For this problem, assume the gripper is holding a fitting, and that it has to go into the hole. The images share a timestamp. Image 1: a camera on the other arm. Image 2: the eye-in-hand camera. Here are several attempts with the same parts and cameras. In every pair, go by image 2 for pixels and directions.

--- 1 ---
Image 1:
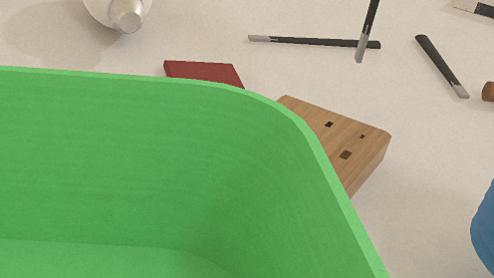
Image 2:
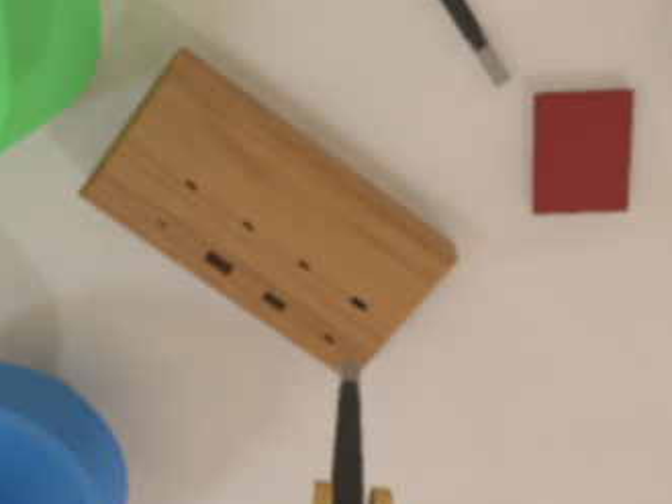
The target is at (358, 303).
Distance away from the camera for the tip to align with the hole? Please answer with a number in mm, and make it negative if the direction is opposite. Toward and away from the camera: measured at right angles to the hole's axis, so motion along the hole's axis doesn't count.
-1.6
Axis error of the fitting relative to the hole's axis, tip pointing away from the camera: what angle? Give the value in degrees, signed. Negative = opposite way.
+2
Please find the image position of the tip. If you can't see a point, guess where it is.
(350, 362)
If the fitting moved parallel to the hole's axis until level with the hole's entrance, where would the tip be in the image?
(352, 310)

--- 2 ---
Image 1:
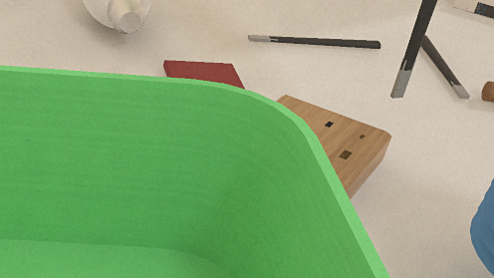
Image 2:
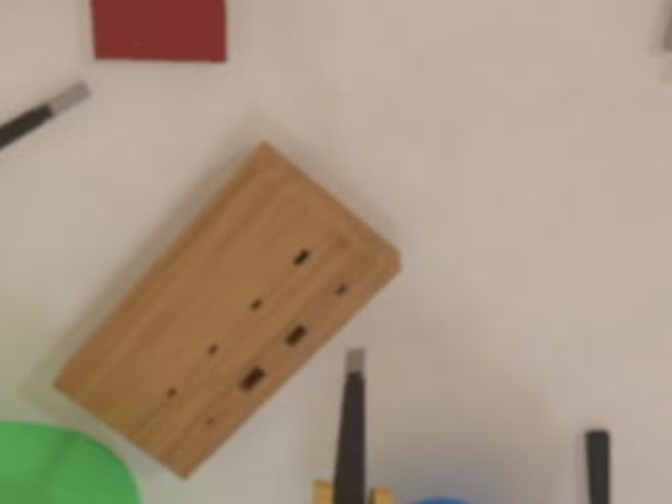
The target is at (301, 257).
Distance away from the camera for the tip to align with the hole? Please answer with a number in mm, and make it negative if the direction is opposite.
-10.9
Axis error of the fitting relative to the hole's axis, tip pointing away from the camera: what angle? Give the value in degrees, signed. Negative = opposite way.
+2
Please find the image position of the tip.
(356, 351)
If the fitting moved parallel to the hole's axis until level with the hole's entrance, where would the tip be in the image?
(356, 310)

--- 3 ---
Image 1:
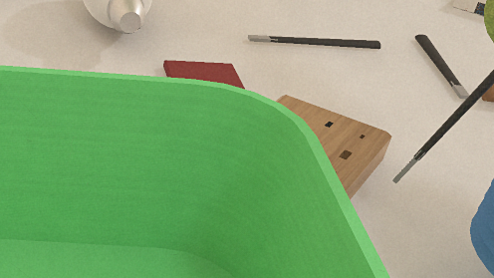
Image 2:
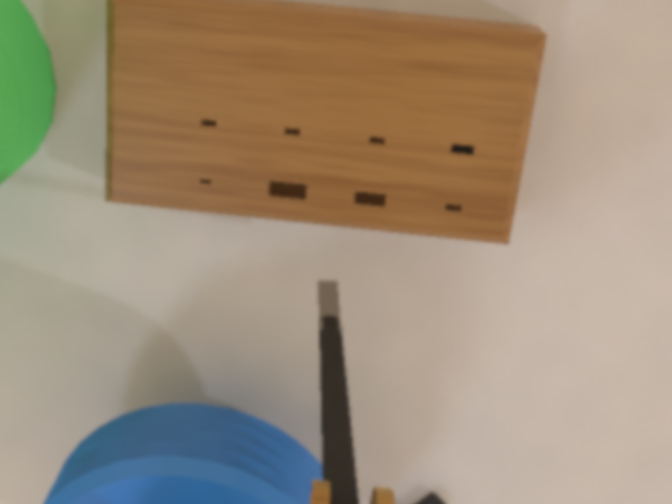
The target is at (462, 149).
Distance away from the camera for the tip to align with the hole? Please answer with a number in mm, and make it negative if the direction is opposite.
-23.3
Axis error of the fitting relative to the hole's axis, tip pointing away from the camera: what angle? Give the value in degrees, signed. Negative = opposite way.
-19
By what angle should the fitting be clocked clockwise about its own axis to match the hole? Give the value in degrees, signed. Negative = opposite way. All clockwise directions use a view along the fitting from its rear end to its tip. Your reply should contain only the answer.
0
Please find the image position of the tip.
(327, 282)
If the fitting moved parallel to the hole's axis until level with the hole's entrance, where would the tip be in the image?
(327, 279)
